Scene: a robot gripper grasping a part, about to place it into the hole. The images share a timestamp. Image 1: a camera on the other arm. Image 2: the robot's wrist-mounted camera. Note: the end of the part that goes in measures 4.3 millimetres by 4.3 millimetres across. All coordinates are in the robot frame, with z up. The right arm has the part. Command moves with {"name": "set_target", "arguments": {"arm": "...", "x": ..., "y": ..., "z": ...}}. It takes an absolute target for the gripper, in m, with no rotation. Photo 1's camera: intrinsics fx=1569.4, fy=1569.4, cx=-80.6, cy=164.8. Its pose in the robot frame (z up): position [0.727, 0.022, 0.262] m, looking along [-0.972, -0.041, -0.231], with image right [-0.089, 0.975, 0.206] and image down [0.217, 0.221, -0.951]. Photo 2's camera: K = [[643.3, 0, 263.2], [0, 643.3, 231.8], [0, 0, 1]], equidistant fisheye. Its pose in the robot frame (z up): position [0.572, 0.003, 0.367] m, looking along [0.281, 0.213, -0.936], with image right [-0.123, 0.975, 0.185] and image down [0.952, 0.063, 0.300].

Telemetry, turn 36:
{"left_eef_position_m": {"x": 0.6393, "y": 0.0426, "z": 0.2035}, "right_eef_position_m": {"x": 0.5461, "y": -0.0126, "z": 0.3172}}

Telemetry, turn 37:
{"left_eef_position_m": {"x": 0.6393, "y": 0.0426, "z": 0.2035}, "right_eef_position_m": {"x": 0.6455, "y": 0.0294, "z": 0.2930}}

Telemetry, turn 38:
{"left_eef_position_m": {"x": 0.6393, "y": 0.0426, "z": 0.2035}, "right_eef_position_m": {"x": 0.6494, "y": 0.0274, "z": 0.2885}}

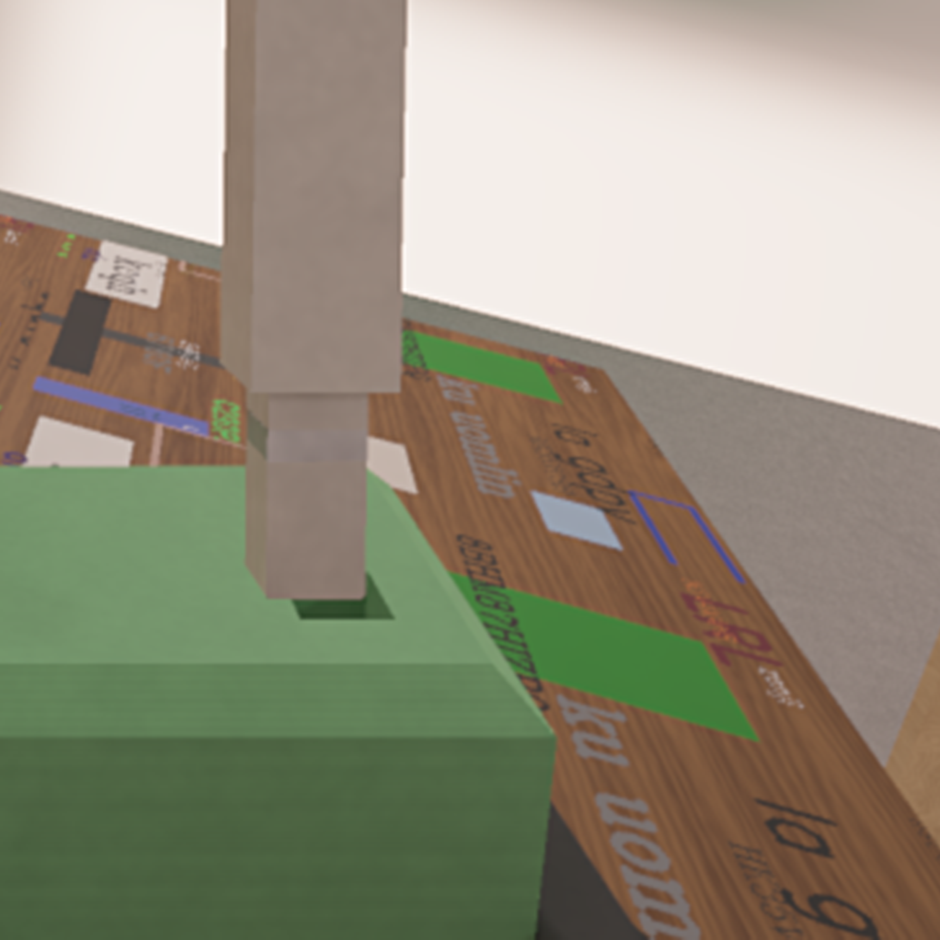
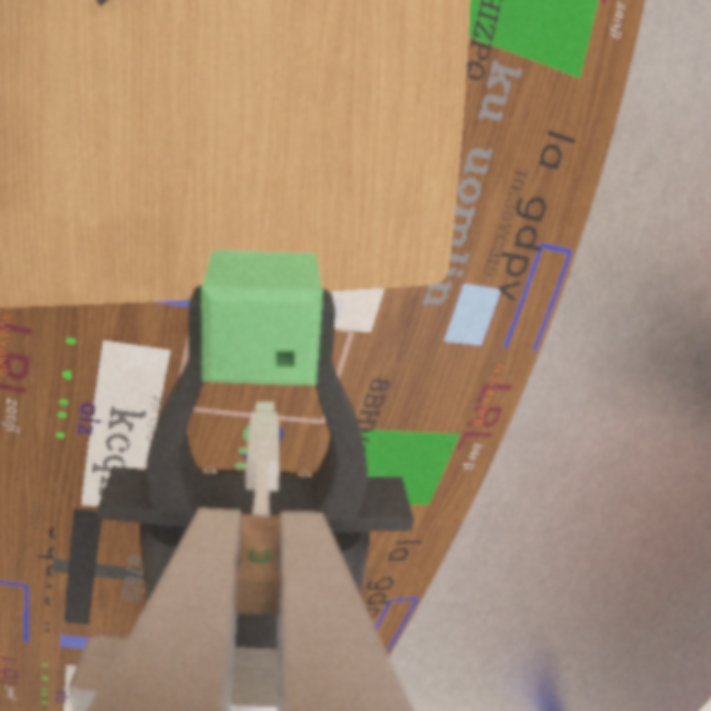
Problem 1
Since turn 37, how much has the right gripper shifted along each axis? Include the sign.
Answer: {"x": 0.0039, "y": -0.0020, "z": -0.0045}
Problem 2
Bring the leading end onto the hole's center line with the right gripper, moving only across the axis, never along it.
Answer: {"name": "set_target", "arguments": {"arm": "right", "x": 0.6377, "y": 0.0310, "z": 0.2896}}
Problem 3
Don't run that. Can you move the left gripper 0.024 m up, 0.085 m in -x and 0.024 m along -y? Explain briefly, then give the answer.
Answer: Now at {"x": 0.6393, "y": 0.0426, "z": 0.2035}
Move by {"x": -0.0850, "y": -0.0240, "z": 0.0240}
x: 0.6393 - 0.0850 = 0.5543
y: 0.0426 - 0.0240 = 0.0186
z: 0.2035 + 0.0240 = 0.2275
Answer: {"name": "set_target", "arguments": {"arm": "left", "x": 0.5543, "y": 0.0186, "z": 0.2275}}
